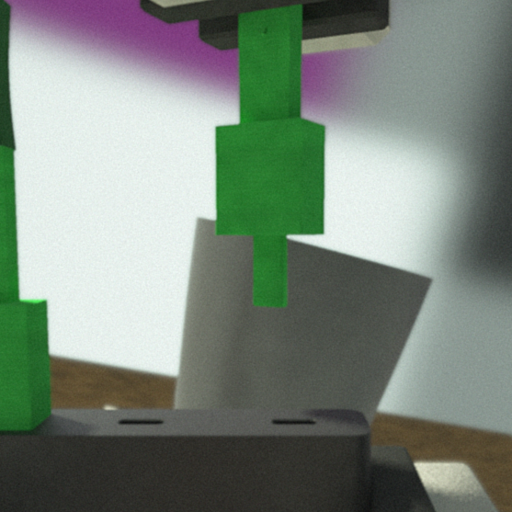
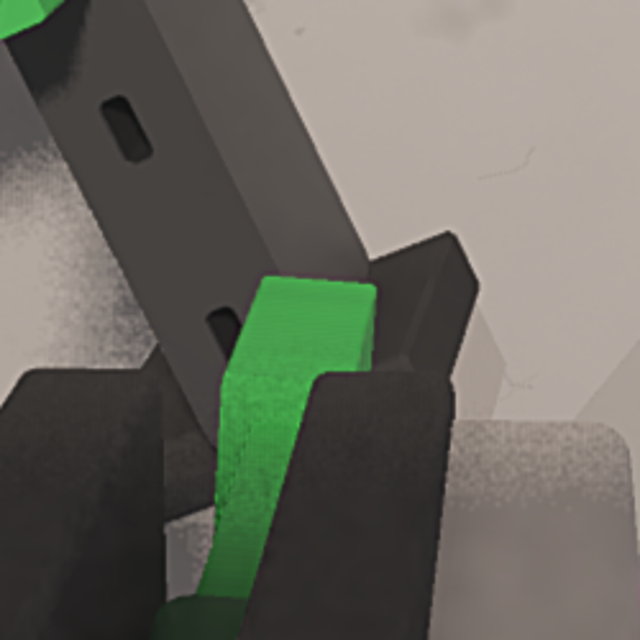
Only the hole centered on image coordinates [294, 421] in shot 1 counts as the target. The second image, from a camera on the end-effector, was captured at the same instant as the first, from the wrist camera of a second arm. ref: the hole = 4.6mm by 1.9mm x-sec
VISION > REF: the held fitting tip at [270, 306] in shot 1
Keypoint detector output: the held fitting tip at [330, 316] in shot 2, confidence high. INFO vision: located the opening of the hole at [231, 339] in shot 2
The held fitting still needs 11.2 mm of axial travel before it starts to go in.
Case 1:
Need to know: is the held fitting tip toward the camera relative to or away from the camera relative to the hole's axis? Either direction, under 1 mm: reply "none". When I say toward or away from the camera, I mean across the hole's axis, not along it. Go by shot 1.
away
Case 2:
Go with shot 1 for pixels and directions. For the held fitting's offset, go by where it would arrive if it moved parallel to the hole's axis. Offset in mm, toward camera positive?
-10.0 mm
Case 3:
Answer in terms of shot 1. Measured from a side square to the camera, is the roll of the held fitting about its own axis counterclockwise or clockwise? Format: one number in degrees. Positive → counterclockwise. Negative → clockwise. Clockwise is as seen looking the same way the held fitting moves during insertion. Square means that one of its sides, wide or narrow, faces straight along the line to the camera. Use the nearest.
-29
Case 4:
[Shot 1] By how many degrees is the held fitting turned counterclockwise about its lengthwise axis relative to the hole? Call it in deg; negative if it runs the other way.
-29
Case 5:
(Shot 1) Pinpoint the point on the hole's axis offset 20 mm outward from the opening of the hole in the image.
[295, 232]
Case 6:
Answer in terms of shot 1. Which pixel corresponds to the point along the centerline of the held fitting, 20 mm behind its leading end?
[270, 135]
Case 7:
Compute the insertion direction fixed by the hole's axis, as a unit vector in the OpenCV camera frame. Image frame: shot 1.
[0.00, 1.00, 0.10]
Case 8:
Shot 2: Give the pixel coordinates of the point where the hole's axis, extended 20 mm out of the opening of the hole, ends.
[172, 484]
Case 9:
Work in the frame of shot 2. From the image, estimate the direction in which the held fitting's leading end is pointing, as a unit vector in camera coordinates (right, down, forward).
[0.00, -0.17, 0.98]
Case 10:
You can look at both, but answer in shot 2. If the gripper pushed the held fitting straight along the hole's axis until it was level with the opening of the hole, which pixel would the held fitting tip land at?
[349, 249]
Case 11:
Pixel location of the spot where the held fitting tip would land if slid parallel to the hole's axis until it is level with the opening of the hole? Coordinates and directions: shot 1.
[270, 397]
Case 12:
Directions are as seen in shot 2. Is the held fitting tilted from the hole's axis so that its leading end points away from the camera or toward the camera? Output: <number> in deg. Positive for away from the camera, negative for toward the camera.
0
